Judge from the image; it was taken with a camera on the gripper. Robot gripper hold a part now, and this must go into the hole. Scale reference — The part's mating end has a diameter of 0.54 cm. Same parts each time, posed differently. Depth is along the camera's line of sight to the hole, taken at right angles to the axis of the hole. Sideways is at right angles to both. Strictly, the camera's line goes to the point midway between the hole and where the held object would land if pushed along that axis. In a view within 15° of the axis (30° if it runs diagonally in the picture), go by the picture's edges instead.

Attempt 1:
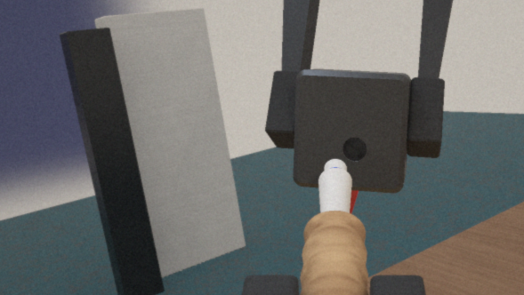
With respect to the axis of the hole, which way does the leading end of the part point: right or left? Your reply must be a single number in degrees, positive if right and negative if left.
-8
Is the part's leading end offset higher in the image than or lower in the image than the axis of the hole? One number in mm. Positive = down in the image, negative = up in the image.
2.9
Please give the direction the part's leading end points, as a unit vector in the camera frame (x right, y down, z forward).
[-0.03, -0.51, 0.86]

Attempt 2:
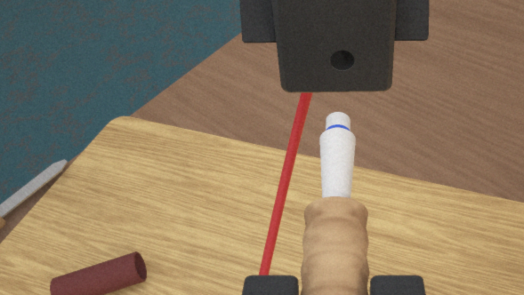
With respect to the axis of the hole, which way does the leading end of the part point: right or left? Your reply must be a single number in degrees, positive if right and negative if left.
1
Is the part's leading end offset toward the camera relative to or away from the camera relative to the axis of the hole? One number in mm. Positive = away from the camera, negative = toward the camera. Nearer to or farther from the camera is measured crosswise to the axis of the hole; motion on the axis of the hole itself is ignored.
-0.1
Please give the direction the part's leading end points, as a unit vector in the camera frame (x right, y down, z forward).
[-0.01, -0.77, 0.63]

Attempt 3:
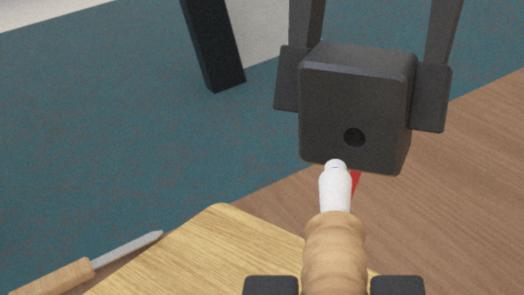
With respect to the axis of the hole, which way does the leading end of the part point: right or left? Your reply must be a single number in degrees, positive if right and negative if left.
-15
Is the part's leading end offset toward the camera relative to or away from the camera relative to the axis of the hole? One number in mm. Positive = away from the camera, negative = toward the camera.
-1.3
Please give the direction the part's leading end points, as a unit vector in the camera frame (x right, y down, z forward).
[-0.03, -0.51, 0.86]

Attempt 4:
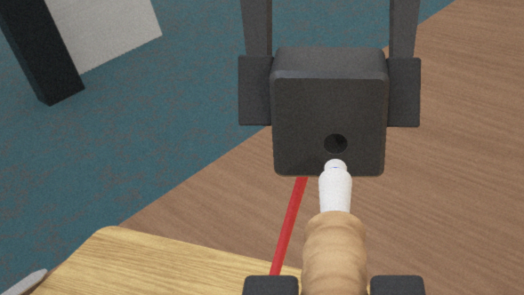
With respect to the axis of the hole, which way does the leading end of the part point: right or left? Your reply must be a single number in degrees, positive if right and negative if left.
0
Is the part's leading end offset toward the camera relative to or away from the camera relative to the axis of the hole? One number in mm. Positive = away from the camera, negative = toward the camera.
0.0
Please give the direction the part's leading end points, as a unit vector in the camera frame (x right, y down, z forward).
[-0.03, -0.51, 0.86]

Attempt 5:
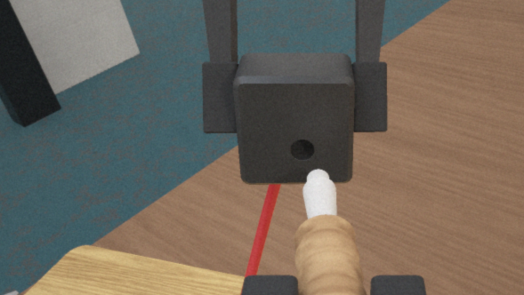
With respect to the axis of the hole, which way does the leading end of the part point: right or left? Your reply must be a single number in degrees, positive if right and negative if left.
-3
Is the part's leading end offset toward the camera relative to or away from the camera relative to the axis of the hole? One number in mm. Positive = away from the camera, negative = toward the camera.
2.3
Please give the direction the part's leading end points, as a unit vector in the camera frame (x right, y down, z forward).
[-0.12, -0.45, 0.88]

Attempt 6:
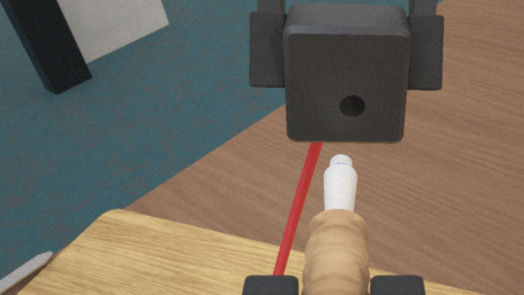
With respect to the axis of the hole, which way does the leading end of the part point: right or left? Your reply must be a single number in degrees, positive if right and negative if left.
1
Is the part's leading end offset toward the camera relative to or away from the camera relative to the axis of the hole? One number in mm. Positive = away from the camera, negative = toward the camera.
10.9
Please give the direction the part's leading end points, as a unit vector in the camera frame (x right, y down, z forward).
[0.00, -0.54, 0.84]

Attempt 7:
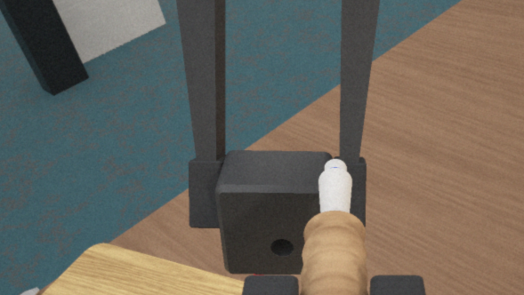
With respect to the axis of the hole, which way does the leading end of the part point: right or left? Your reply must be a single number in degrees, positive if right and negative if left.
-1
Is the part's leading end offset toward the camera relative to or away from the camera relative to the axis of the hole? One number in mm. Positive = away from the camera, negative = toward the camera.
-27.9
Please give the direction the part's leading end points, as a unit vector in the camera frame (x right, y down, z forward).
[-0.03, -0.51, 0.86]
